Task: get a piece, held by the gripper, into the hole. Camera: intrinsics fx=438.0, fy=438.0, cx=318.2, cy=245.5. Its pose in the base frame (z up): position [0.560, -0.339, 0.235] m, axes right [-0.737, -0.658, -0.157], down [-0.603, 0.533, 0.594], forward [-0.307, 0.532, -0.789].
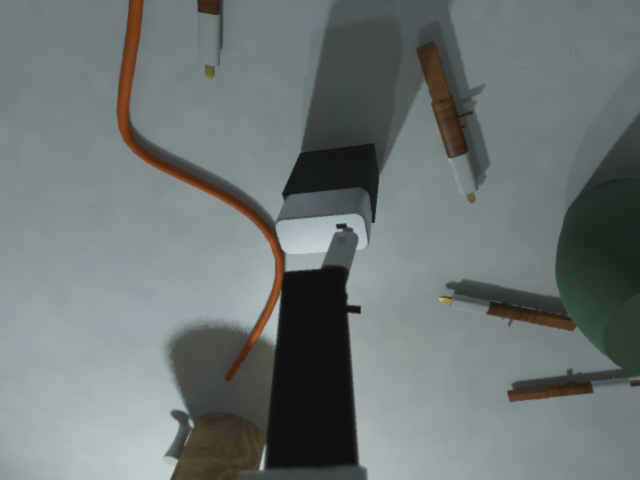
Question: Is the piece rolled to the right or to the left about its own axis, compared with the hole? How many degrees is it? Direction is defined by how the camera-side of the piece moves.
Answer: Hard to tell from this view: probably between 11.0° left and 19.0° right. A closer look or another angle would help.
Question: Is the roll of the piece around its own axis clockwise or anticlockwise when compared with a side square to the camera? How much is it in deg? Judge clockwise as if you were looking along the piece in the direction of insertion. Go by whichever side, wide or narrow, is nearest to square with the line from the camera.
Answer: Hard to tell from this view: somewhere between 12.0° anticlockwise and 42.0° anticlockwise. A closer look or another angle would help.
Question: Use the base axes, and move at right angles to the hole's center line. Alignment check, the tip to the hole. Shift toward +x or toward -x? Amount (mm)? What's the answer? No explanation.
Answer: -x, 0.4 mm
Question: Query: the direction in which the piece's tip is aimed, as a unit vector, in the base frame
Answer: [-0.10, 0.01, -0.99]
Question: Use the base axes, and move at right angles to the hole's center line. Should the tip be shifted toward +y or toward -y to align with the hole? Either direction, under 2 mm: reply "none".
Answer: +y
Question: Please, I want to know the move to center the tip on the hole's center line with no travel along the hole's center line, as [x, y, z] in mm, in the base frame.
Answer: [-0.4, 6.6, 0.0]
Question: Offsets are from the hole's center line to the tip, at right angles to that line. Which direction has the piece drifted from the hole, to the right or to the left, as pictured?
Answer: It has drifted to the right.
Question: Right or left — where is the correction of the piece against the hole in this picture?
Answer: Left
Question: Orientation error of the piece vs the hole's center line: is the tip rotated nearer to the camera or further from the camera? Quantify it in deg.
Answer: further, 3.7°
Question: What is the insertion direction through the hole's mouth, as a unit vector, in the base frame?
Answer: [0.00, 0.00, -1.00]
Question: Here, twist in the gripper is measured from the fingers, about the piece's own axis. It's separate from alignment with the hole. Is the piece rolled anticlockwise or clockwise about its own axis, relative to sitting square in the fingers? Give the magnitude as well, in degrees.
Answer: Can't tell exactly from this view: probably between 16.0° clockwise and 14.0° anticlockwise. A closer look or another angle would help.
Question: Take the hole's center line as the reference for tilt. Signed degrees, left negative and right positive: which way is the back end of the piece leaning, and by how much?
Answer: -4.4°
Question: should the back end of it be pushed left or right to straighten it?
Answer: right
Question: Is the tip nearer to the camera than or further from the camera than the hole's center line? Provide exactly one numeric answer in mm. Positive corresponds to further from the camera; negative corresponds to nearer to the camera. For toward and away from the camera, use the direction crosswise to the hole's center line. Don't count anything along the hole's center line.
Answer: -5.7
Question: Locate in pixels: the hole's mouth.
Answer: [341, 226]
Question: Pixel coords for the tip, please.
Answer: [349, 228]
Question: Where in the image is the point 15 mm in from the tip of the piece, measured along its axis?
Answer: [343, 246]
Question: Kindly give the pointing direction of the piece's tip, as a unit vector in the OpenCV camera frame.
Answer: [0.22, -0.53, 0.82]
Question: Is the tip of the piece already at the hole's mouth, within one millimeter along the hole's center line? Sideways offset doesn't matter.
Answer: no
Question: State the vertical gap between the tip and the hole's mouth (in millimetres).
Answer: 8.5 mm
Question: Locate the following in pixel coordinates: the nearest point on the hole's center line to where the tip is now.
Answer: [339, 237]
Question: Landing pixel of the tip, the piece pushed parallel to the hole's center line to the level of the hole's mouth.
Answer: [351, 217]
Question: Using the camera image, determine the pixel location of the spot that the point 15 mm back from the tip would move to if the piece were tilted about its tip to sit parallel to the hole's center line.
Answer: [345, 249]
